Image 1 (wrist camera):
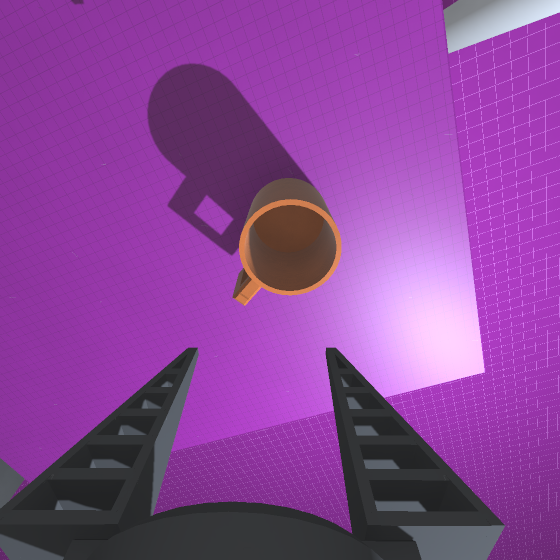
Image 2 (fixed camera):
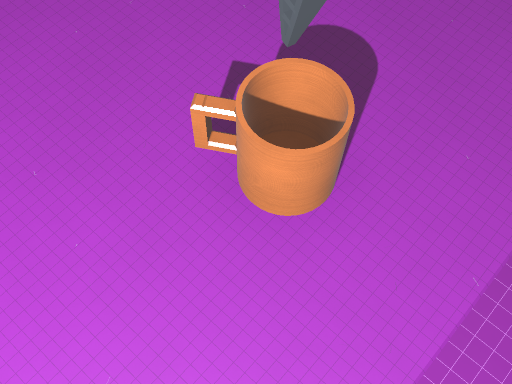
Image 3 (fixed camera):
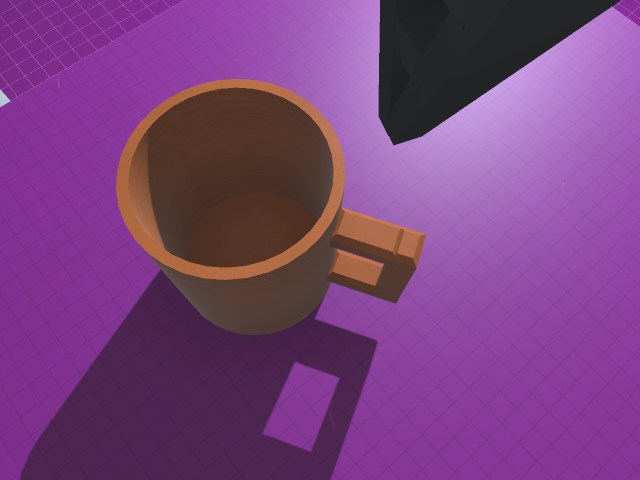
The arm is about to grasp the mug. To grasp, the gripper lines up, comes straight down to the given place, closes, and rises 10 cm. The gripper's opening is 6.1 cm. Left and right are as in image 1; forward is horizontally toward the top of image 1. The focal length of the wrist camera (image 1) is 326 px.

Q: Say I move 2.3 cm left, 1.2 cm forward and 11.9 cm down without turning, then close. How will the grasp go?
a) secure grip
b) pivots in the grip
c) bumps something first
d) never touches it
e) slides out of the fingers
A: a

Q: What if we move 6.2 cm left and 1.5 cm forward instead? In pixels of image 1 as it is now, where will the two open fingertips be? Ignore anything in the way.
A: (59, 325) and (191, 324)

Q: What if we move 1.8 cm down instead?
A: (206, 329) and (321, 328)

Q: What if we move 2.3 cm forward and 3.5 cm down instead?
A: (208, 275) and (320, 275)

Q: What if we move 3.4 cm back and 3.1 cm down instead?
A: (216, 361) and (316, 361)

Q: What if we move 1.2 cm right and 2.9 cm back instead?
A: (226, 395) and (344, 395)

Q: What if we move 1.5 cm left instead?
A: (168, 350) and (295, 350)

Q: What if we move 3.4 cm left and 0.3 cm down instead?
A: (130, 346) and (255, 346)

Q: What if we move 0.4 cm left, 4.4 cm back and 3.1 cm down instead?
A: (210, 375) and (308, 375)
